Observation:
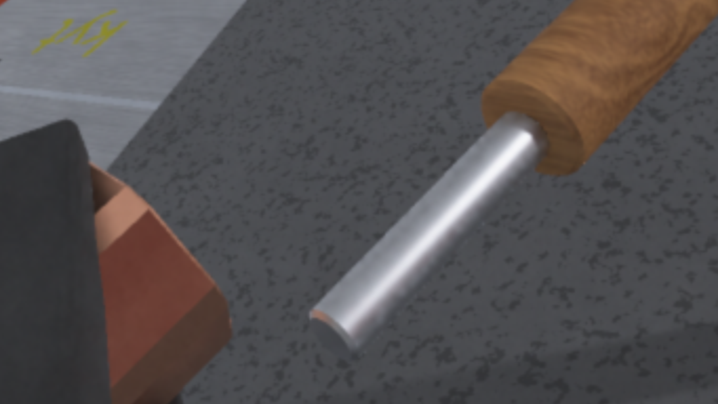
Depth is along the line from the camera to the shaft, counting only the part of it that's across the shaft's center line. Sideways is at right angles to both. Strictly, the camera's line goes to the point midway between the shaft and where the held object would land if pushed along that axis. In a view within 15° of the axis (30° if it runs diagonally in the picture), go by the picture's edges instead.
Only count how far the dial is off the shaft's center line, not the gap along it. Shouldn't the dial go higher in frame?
No
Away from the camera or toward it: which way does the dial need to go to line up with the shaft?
toward
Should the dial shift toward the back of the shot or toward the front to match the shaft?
Toward the front
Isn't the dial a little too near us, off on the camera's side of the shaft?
No
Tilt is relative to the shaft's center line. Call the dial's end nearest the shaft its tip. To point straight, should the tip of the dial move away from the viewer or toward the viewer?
away
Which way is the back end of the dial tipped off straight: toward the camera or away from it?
The back end is tipped away from the camera.
